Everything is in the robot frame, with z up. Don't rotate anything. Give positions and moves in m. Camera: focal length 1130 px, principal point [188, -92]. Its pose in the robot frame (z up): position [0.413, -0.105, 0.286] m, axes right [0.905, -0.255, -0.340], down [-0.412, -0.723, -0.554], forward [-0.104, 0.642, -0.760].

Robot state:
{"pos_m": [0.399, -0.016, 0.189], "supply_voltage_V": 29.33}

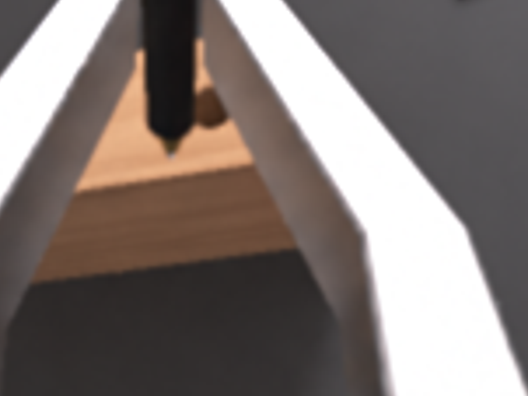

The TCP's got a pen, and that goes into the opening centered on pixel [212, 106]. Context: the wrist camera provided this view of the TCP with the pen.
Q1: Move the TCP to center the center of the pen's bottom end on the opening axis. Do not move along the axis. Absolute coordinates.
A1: [0.404, -0.002, 0.189]

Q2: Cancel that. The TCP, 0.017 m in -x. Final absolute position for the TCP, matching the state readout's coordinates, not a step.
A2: [0.382, -0.016, 0.189]
